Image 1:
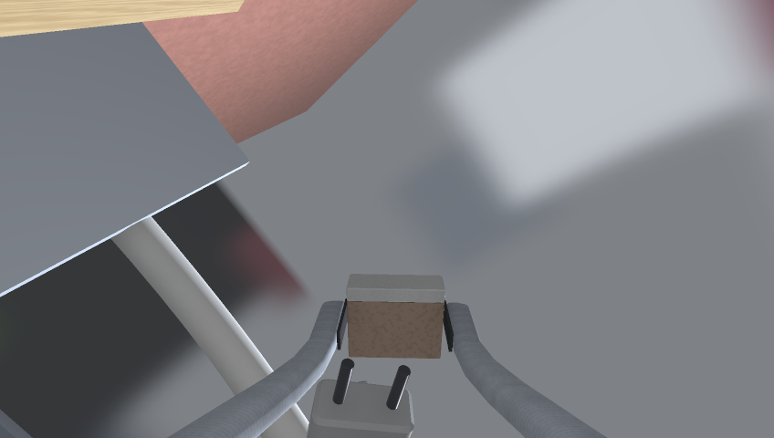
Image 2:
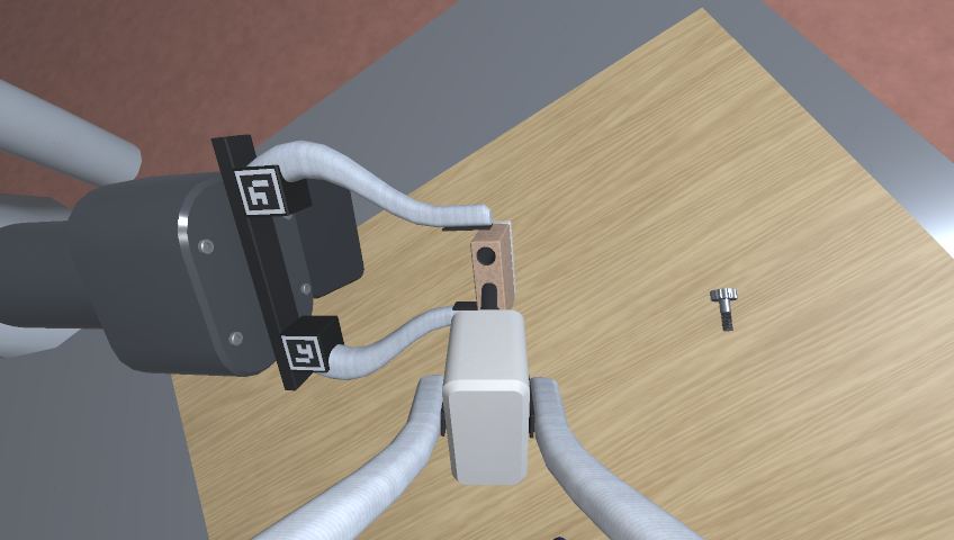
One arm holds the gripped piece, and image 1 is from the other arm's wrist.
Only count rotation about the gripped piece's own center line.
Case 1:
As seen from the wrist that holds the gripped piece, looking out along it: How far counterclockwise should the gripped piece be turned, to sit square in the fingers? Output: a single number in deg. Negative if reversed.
-2
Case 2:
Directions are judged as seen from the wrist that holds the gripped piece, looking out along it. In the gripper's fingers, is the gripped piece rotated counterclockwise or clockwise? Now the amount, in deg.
2° counterclockwise
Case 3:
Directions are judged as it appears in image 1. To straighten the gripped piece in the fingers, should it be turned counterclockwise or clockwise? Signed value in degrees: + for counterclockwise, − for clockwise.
2
